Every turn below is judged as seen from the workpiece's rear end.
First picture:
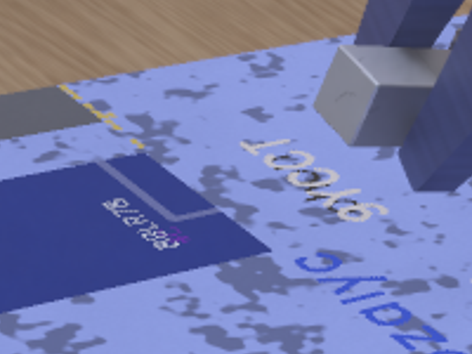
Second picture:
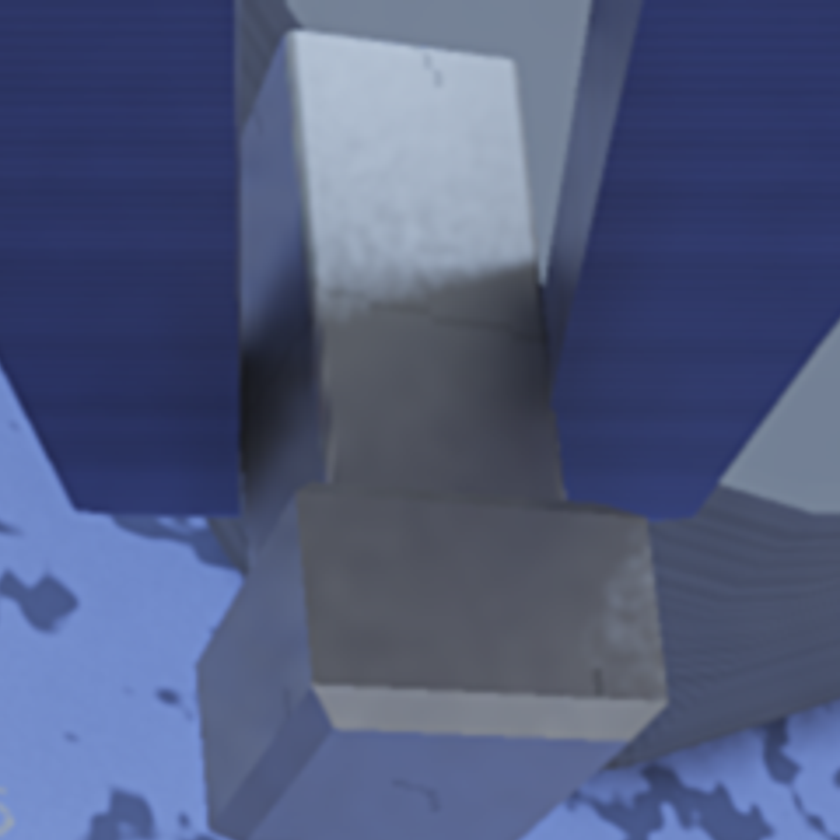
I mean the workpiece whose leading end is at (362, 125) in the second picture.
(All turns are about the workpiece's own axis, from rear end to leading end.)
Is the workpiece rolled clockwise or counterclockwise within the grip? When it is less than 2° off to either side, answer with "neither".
clockwise
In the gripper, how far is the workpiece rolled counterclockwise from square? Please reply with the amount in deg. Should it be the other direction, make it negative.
-17
